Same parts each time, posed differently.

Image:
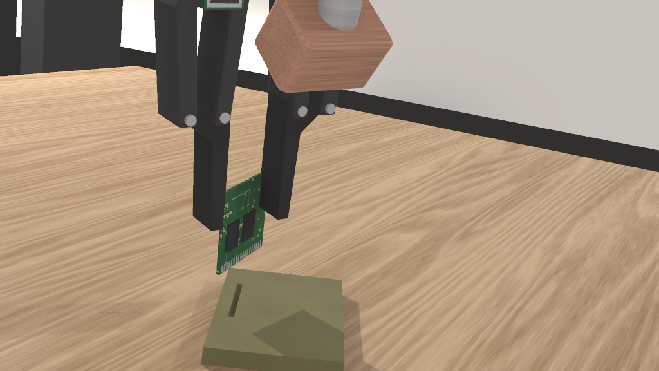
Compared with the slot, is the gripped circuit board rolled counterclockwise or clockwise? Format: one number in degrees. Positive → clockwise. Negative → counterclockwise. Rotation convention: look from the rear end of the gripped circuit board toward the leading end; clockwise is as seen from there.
25
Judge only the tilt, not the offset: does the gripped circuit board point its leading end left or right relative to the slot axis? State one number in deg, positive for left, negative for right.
-1
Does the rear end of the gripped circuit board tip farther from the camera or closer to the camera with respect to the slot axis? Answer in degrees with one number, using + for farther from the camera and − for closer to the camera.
-6
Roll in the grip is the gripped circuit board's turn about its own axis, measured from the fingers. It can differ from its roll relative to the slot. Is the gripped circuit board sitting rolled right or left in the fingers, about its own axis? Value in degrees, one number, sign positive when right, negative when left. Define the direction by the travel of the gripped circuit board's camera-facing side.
29
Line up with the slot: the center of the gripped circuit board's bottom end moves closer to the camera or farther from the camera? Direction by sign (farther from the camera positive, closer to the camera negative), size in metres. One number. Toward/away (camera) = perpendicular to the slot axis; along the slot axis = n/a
-0.003
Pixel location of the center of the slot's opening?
(235, 299)
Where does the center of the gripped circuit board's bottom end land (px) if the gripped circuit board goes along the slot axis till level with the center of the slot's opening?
(236, 297)
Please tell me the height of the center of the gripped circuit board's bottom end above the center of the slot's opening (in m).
0.018

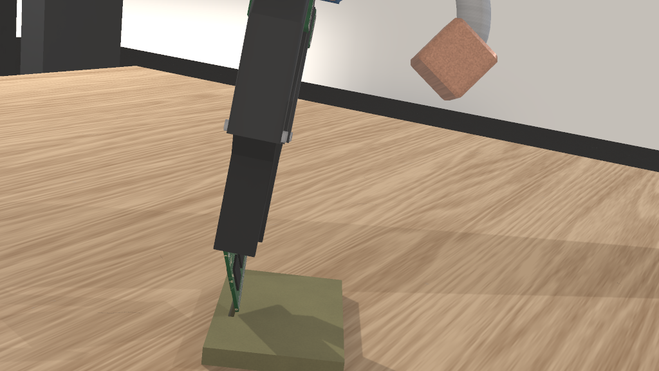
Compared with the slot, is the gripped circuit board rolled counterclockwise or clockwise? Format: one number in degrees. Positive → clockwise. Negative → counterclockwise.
1
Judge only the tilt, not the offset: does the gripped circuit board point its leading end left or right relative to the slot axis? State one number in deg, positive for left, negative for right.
-12
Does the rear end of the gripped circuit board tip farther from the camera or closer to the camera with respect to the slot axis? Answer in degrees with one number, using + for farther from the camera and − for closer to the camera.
-23
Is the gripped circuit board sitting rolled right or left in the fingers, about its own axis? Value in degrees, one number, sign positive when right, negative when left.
-5
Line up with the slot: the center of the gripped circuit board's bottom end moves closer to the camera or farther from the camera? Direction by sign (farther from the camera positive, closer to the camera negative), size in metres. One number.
-0.001
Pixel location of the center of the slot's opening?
(235, 299)
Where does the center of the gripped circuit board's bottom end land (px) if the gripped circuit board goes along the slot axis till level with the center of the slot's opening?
(240, 298)
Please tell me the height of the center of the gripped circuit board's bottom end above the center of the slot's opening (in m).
0.008

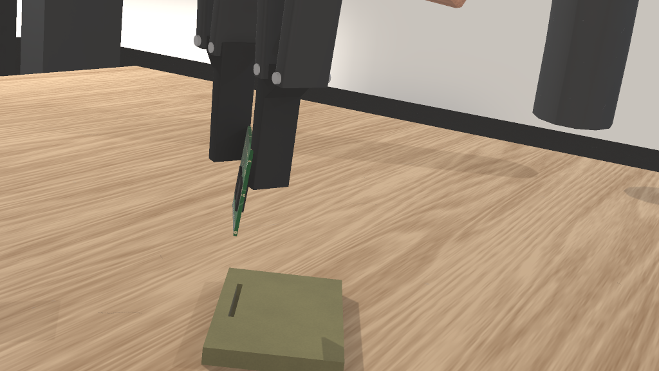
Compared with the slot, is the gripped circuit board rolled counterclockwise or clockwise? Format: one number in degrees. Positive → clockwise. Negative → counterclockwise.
-7
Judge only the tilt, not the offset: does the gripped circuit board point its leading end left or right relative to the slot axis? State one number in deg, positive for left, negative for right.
6
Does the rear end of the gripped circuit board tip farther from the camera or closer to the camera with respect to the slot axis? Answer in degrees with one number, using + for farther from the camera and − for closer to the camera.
-4
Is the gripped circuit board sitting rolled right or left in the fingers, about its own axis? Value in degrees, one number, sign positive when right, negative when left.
-26
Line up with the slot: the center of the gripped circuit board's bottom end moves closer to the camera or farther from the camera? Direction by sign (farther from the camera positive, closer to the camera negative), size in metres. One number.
0.000
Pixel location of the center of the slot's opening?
(235, 299)
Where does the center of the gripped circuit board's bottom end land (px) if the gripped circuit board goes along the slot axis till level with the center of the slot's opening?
(227, 299)
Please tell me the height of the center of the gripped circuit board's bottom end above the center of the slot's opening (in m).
0.038

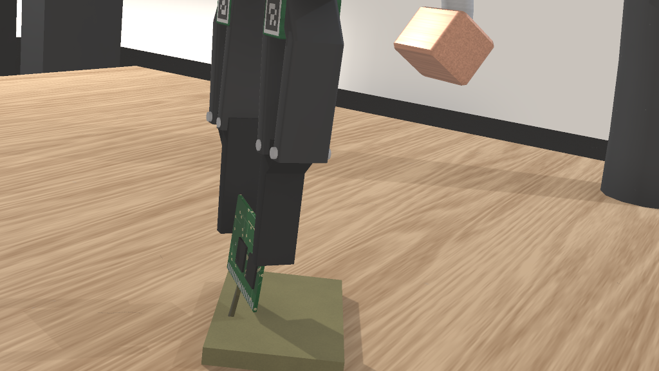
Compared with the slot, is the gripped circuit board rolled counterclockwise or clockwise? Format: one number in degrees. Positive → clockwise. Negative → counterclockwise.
-26
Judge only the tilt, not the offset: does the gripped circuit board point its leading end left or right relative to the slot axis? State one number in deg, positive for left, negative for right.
3
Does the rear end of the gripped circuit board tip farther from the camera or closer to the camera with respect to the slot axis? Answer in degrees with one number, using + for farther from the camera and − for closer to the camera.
-9
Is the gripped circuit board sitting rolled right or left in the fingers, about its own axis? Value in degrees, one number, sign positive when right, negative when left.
0
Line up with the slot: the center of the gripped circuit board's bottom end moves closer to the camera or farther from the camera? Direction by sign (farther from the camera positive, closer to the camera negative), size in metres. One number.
0.002
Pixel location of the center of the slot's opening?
(235, 299)
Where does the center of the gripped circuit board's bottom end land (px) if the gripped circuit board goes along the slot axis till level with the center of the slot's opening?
(239, 301)
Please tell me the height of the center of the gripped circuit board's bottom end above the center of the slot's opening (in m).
0.006

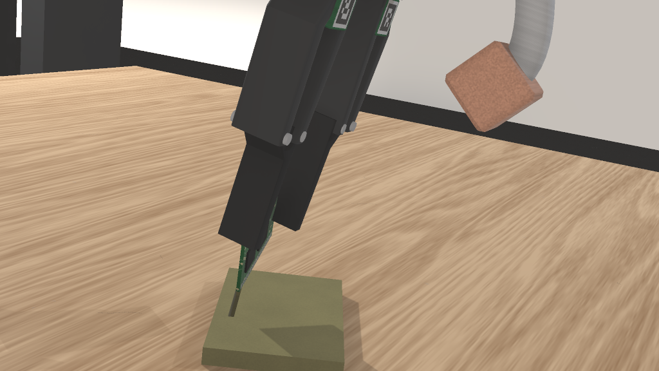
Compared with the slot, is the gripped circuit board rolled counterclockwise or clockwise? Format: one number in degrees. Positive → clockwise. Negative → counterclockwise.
15
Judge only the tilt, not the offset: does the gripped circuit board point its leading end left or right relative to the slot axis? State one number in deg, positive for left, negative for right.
1
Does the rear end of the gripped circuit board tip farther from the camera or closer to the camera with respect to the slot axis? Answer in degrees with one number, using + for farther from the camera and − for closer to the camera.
-28
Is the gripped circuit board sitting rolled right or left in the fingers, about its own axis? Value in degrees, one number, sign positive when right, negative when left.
9
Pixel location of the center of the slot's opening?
(235, 299)
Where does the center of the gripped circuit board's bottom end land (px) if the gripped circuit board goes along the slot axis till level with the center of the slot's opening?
(250, 300)
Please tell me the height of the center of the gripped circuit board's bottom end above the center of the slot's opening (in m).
0.019

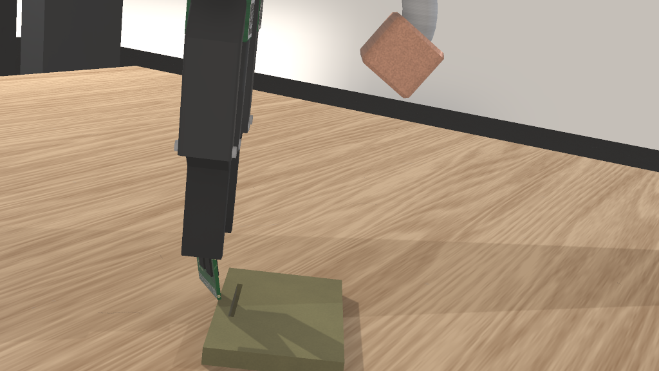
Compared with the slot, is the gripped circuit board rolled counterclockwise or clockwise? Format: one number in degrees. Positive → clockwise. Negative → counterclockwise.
-21
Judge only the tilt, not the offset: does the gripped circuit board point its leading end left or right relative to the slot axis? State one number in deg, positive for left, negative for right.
-12
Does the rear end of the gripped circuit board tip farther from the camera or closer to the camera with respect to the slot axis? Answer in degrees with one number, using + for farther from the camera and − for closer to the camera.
5
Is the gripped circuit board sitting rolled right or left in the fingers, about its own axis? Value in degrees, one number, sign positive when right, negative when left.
21
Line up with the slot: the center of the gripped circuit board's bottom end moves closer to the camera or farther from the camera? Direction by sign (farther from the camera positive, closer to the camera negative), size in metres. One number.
-0.002
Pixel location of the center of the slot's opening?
(235, 299)
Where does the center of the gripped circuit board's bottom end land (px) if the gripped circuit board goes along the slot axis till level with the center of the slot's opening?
(209, 296)
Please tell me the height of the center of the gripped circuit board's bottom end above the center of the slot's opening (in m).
0.004

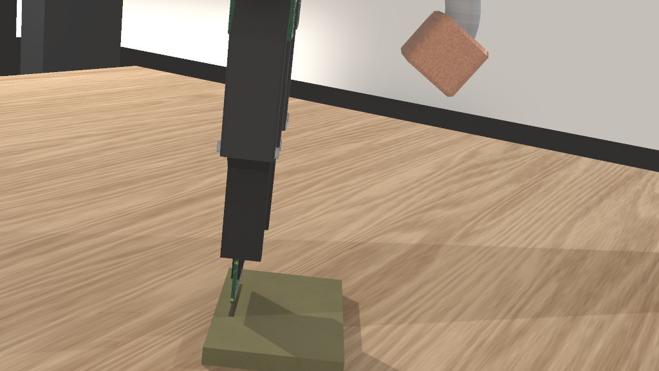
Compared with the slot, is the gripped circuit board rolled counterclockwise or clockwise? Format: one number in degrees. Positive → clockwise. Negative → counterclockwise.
0
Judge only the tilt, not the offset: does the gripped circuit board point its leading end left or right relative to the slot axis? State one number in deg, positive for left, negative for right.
0
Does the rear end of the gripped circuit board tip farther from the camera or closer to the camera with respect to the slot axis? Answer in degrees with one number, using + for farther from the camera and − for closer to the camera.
0
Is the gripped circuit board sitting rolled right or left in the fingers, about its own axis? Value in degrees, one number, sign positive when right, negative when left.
0
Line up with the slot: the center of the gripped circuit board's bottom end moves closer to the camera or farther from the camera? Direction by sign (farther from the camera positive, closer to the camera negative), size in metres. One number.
0.000
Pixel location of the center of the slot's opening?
(235, 299)
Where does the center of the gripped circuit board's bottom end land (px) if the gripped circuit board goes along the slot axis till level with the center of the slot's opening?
(235, 299)
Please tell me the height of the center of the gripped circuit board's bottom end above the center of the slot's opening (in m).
0.006

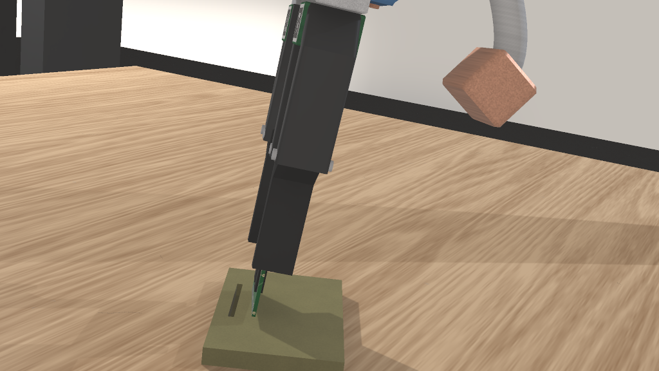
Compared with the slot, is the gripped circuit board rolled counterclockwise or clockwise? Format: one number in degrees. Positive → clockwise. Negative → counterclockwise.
-4
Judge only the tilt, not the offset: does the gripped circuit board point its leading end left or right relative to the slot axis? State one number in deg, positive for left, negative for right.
7
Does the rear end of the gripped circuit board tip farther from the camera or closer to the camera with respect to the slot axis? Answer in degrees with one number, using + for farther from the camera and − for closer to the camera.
5
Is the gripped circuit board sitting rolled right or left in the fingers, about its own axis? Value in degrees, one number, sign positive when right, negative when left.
-3
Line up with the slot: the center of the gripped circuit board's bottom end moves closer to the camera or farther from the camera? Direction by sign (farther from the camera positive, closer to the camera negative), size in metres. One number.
0.007
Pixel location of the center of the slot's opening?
(235, 299)
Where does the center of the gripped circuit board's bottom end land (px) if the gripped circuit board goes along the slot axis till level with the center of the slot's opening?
(253, 306)
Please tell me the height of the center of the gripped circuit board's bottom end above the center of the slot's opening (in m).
0.002
